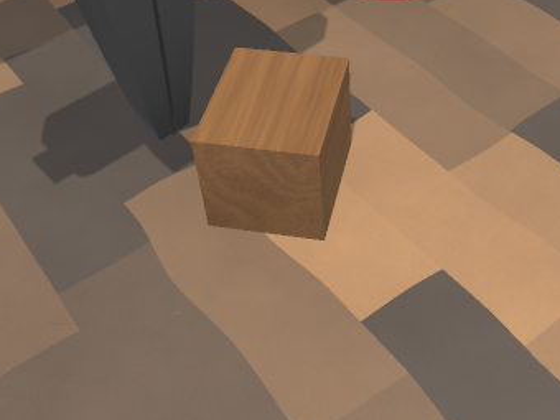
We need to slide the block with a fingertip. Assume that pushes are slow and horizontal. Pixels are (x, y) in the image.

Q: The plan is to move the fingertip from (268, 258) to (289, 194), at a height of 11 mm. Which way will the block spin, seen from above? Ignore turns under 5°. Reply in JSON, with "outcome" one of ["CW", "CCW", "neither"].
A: {"outcome": "CCW"}
